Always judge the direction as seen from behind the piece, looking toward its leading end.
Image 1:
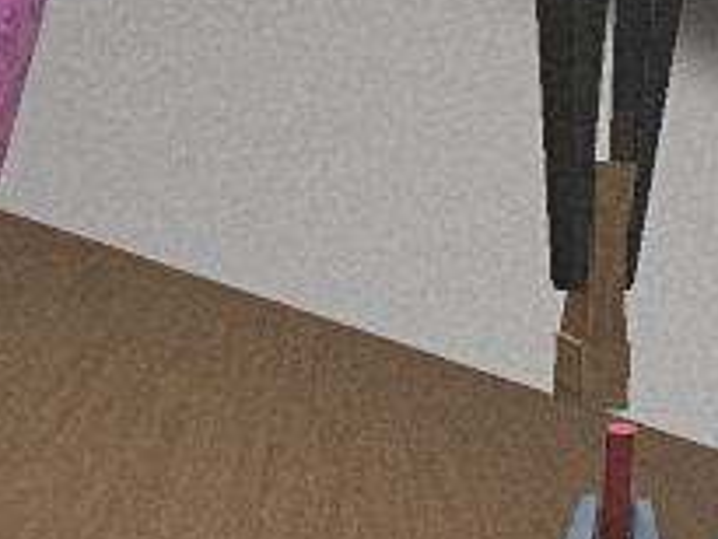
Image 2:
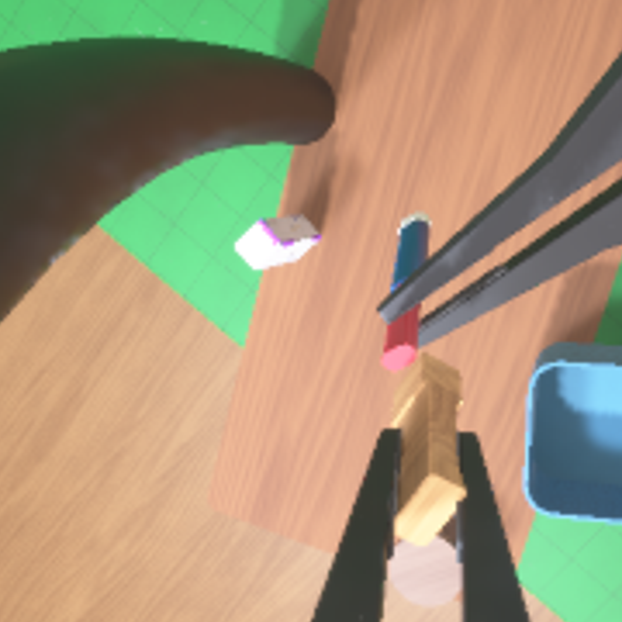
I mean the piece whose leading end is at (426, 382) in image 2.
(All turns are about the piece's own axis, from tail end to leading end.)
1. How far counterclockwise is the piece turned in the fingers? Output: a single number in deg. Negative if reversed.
-30
